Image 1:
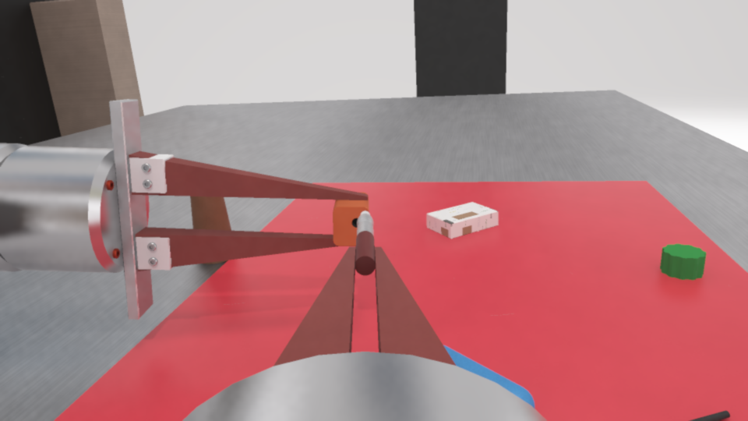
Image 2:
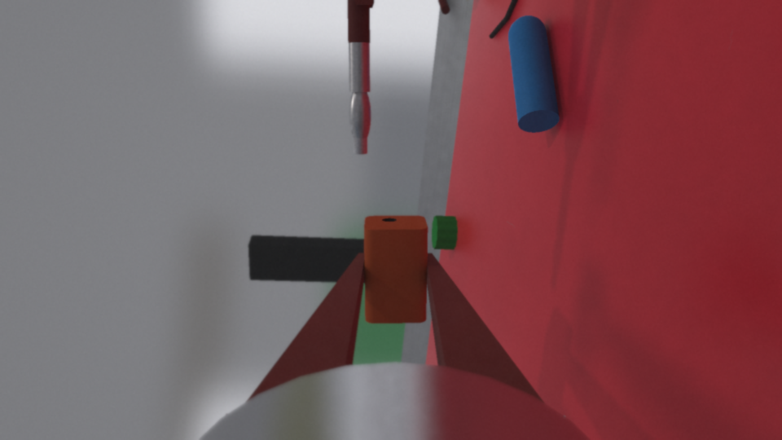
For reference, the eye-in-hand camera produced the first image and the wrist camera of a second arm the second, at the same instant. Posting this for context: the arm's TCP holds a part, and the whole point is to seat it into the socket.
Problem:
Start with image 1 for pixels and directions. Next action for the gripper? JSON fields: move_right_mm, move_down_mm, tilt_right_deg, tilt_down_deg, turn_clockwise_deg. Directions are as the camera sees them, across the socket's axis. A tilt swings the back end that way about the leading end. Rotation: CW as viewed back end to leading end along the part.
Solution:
{"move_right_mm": -4.2, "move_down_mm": 9.3, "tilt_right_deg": 0, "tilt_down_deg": 0, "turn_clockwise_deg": 0}
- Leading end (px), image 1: [365, 215]
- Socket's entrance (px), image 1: [356, 222]
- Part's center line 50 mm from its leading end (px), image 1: [365, 252]
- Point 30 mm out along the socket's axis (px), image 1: [355, 241]
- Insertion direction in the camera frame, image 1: [-0.02, -0.25, 0.97]
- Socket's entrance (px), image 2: [389, 219]
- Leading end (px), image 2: [360, 153]
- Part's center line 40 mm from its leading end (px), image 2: [358, 24]
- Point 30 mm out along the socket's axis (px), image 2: [389, 128]
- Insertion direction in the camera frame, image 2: [0.00, 0.97, 0.25]
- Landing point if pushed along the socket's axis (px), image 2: [361, 216]
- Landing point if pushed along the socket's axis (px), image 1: [365, 204]
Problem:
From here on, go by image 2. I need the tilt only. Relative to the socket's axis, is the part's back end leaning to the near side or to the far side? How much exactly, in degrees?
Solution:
0°
